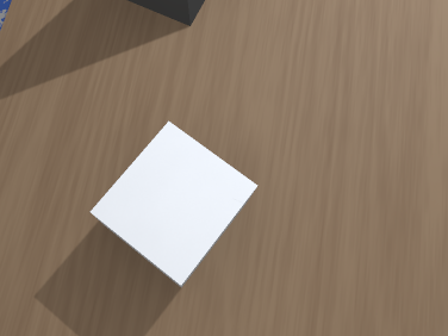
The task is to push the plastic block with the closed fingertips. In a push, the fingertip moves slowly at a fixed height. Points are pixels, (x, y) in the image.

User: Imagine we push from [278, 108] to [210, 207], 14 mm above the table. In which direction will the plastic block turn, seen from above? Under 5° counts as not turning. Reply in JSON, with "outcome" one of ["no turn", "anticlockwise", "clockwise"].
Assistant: {"outcome": "clockwise"}
